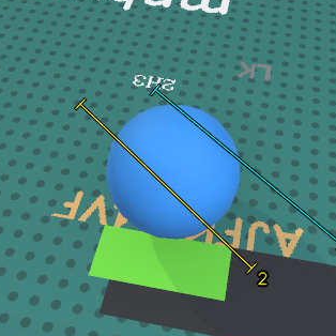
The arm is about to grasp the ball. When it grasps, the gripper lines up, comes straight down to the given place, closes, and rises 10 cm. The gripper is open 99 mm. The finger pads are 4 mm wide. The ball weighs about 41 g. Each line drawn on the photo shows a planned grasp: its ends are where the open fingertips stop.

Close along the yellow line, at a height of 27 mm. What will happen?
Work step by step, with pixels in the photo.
Open fingertips: [80, 104] and [251, 268]
Way in: clear.
The fingers overlap it by 23 mm from their tips.
Width at the pads: 48 mm
Once gripped, the pads press on it about 15° from head-on.
Weight: about 41 g
Center of mass: [173, 170], 8 mm horizontally from the middle of where it's gripped
The pads can hold that.
Answer: It's held firmly, and lifts cleanly.
